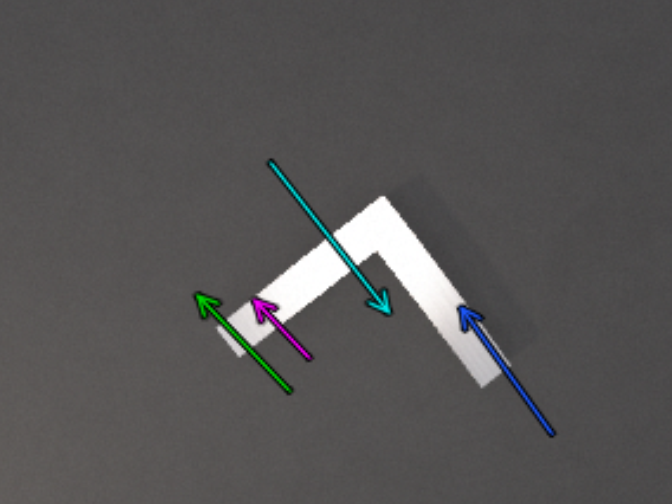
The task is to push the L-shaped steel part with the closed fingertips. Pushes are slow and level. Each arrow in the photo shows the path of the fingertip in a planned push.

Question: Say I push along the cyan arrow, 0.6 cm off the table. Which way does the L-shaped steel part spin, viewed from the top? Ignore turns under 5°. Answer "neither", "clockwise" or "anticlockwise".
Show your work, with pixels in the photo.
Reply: The push goes from (270, 163) to (388, 311).
In the photo, it goes mostly down.
The center of mass is at (371, 290).
The push's line passes through the center of mass.
Pushing down, through the center of mass, slides it with almost no turn.
Answer: neither
